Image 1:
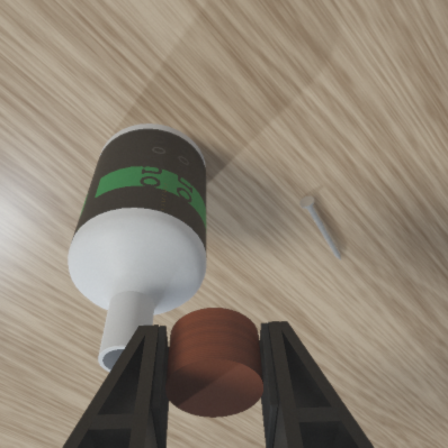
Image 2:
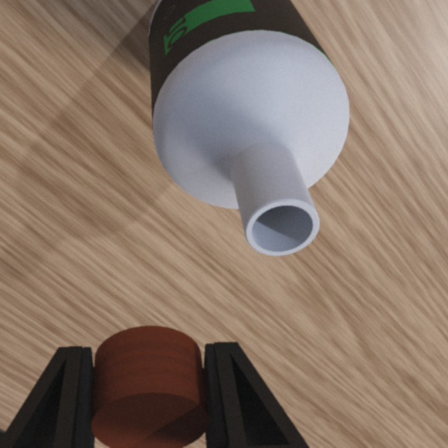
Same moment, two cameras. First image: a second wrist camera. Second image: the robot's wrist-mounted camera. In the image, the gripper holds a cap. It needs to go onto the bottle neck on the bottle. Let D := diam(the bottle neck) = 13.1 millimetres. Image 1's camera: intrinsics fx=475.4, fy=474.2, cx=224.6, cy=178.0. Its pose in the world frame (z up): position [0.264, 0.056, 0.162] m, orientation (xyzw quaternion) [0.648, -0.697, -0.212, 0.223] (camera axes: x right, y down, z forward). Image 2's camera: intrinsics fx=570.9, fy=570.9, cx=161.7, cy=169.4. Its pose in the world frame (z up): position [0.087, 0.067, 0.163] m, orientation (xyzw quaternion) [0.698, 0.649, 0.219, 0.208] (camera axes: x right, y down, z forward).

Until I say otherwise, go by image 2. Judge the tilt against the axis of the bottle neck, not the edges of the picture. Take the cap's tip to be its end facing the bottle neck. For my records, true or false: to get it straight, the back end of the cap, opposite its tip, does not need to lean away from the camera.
True

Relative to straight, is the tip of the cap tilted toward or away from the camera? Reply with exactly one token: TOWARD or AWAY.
TOWARD

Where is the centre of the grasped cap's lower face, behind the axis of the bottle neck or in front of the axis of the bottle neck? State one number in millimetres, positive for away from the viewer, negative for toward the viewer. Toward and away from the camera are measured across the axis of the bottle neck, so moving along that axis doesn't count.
+18.3

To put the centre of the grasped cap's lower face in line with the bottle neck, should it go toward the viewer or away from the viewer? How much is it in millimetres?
toward, 18.3 mm

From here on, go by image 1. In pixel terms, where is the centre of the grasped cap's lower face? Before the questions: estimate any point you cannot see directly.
(214, 336)

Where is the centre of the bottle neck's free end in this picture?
(123, 361)

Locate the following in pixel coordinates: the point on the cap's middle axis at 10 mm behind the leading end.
(214, 377)

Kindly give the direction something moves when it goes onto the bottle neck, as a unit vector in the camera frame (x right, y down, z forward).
[-0.04, -0.58, 0.81]

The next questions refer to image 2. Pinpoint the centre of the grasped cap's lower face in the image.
(148, 357)

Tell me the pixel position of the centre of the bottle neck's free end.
(282, 229)

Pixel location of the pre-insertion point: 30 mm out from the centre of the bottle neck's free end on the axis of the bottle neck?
(329, 379)

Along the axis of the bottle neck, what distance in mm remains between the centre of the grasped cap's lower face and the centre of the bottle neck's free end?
9.3 mm

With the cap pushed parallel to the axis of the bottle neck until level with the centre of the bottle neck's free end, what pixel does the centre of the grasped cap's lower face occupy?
(147, 317)

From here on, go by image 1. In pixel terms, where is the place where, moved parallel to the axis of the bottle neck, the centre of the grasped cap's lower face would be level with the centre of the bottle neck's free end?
(213, 303)

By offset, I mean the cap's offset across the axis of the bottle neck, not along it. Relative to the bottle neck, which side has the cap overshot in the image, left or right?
Right

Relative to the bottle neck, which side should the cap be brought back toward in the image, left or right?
Left
